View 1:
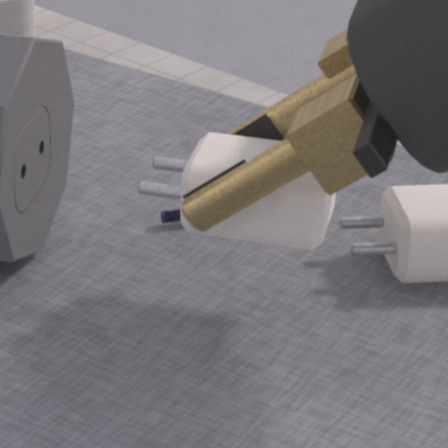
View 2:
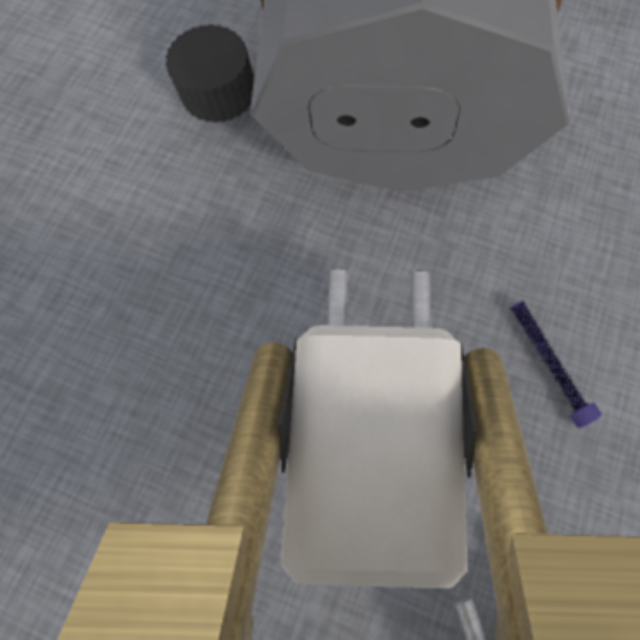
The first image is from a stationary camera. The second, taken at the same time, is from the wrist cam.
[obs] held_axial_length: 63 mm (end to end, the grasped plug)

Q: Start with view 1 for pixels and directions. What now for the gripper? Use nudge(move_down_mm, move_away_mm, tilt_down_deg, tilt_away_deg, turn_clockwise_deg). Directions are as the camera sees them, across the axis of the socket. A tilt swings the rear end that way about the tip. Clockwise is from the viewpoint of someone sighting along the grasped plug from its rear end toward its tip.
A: nudge(-0.1, 0.0, 0, 0, 0)
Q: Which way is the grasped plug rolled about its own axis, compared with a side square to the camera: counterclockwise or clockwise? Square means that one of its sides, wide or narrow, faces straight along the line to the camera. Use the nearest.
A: Counterclockwise
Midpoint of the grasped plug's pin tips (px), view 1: (146, 174)
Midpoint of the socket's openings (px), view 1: (32, 159)
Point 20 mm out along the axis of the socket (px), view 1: (88, 166)
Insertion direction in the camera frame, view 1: [-0.96, -0.15, 0.23]
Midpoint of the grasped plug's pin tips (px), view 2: (379, 271)
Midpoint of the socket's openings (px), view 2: (383, 121)
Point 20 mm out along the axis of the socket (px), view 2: (381, 191)
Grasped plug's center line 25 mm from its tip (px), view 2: (377, 381)
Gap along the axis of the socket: 40.8 mm
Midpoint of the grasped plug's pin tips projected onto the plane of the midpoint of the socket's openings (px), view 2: (383, 121)
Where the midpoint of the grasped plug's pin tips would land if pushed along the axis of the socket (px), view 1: (32, 159)
